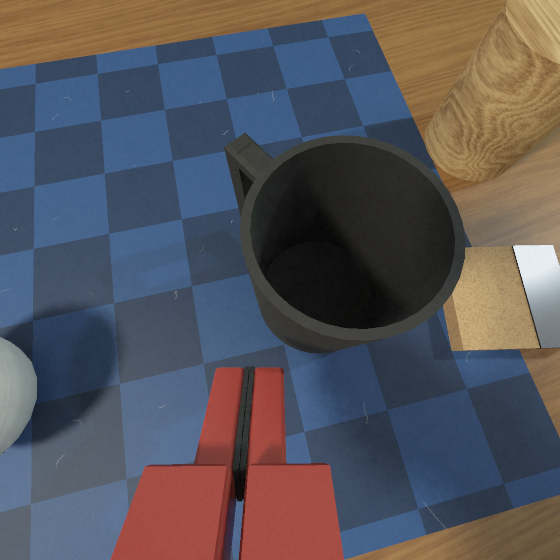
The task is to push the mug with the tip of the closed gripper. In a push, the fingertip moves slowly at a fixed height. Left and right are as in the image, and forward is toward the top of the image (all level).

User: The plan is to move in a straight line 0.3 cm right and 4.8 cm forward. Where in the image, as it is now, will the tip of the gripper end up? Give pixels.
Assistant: (260, 265)

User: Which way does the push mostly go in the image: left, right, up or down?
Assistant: up

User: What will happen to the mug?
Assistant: It slides, and turns clockwise by about 20° (seen from above).

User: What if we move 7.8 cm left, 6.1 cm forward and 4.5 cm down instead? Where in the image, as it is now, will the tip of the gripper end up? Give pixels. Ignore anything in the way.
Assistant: (128, 270)

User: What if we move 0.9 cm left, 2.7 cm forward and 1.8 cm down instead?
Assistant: (237, 320)

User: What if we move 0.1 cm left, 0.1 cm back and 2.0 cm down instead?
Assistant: (252, 382)

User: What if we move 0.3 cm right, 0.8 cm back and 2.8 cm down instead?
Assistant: (261, 395)
